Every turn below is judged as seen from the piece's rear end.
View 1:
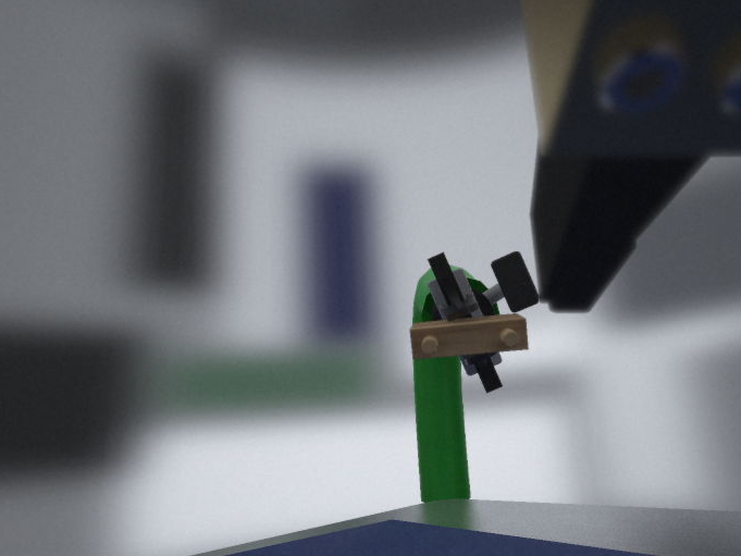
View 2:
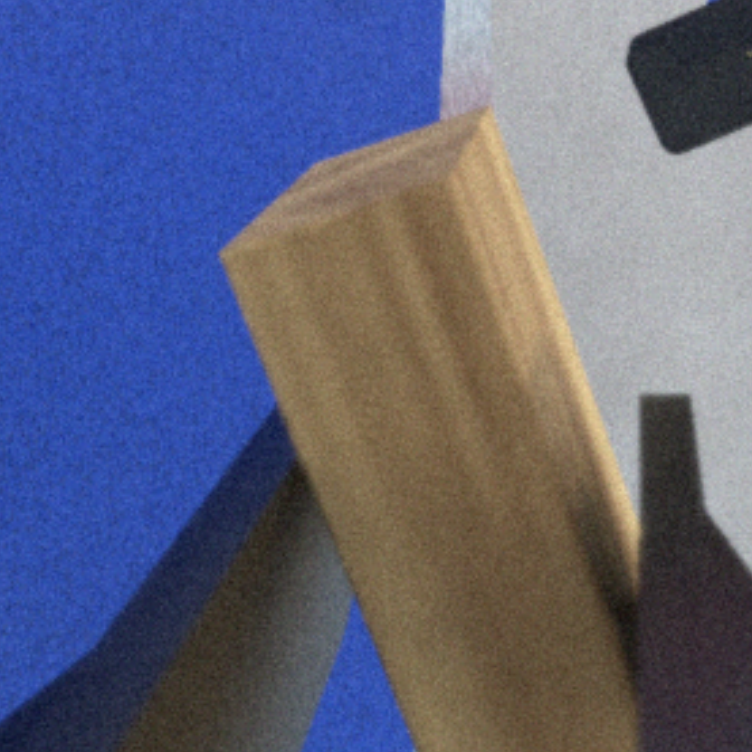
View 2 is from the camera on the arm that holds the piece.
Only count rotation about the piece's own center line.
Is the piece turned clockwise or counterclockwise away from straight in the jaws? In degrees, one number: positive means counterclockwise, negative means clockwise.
+18.4
